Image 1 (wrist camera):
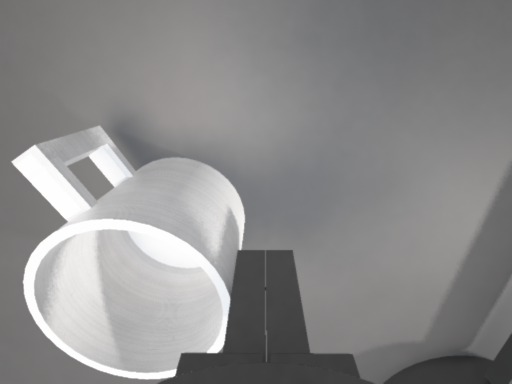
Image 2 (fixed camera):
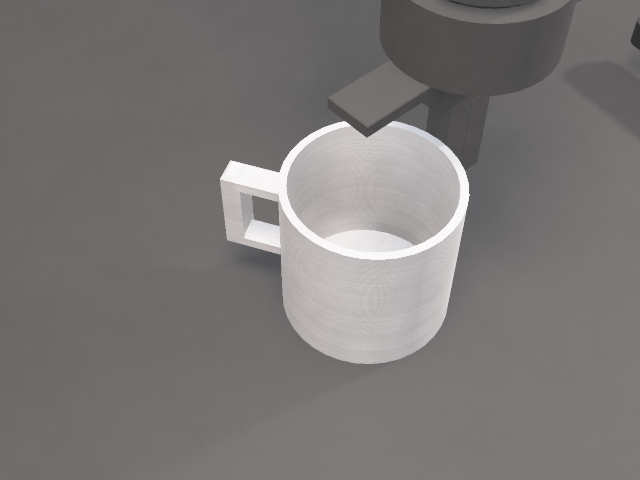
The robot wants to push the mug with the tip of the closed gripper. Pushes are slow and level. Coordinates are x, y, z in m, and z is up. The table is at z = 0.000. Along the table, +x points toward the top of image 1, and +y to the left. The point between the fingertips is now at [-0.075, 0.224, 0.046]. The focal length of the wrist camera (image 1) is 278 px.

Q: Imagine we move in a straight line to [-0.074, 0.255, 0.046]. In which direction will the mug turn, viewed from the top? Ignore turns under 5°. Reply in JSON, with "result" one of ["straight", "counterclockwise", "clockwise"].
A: {"result": "straight"}

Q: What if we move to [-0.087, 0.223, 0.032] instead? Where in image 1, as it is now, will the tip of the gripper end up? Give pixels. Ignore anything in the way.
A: [266, 261]

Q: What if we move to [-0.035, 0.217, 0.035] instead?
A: [281, 169]

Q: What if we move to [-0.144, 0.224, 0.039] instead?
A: [263, 349]

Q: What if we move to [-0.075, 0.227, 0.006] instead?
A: [259, 218]

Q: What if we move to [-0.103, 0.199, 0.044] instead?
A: [312, 301]

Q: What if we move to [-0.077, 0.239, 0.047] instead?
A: [232, 264]

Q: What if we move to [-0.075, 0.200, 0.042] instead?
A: [314, 254]
